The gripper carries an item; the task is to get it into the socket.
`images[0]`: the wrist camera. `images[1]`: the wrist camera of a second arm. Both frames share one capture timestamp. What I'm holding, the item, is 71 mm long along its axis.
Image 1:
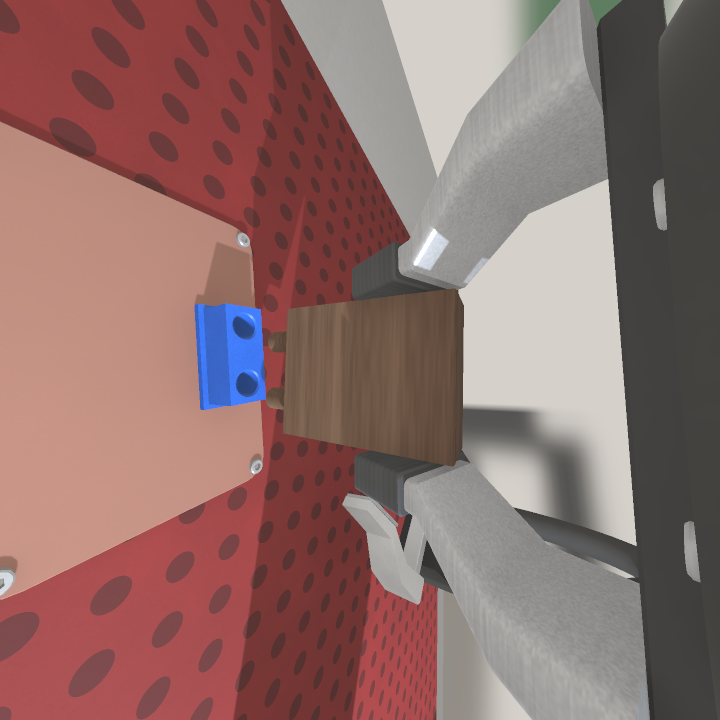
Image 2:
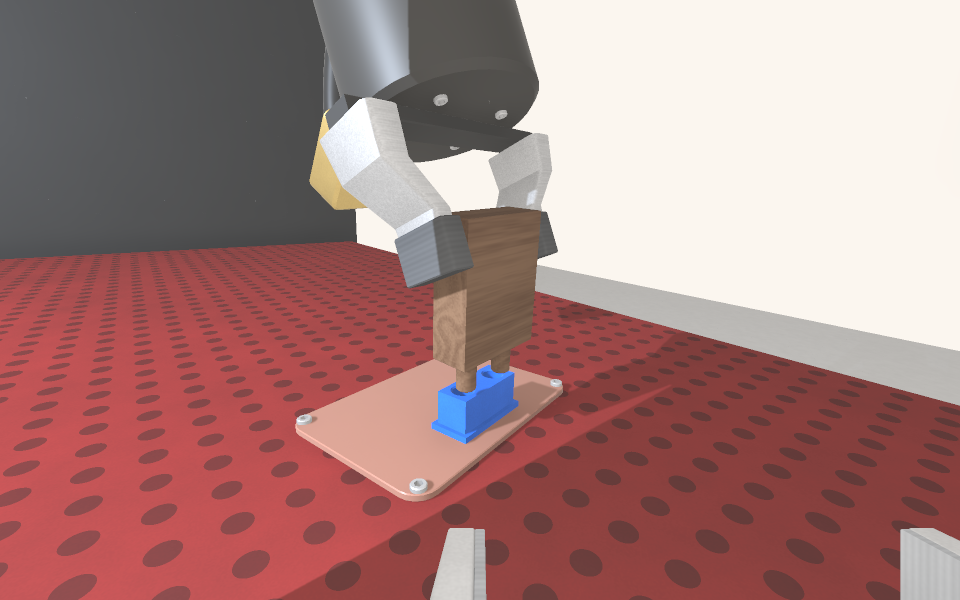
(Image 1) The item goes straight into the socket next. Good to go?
No. Tilt the item's tail end 3° toward the top of the picture and 3° toward the viewer, pivoting on its tip. Turn it 4° anticlockwise, as seen from its tail end. Shift the item 7 mm toward the top of the picture and 8 mm toward the viewer. Then slide it straight in.
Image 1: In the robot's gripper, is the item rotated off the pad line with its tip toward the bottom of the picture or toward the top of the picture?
Up
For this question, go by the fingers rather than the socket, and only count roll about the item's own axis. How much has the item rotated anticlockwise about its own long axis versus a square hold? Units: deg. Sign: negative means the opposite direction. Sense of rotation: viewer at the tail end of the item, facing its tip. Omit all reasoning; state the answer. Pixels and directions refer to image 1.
0
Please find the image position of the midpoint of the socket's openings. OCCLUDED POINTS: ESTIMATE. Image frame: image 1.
(246, 354)
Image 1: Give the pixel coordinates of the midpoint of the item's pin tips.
(274, 369)
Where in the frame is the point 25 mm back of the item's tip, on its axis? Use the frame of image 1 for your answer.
(323, 371)
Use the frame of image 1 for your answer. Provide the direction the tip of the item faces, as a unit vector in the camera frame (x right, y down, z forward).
[-0.88, -0.01, 0.48]
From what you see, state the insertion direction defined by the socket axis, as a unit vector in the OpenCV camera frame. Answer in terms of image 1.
[-0.85, 0.05, 0.52]
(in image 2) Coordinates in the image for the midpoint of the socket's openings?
(478, 381)
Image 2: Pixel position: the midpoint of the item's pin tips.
(483, 378)
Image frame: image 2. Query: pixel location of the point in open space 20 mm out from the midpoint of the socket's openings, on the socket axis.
(479, 340)
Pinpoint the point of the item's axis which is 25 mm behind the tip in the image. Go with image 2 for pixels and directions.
(486, 325)
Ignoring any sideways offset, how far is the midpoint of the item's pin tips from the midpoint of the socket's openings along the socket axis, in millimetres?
6 mm
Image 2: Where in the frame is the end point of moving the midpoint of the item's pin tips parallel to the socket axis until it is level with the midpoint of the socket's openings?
(483, 391)
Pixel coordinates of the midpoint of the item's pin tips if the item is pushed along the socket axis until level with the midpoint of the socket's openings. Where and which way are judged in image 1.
(264, 370)
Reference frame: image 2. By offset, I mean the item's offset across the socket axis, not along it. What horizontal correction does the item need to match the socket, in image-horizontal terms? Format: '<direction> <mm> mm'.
left 2 mm
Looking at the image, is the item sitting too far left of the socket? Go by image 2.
No
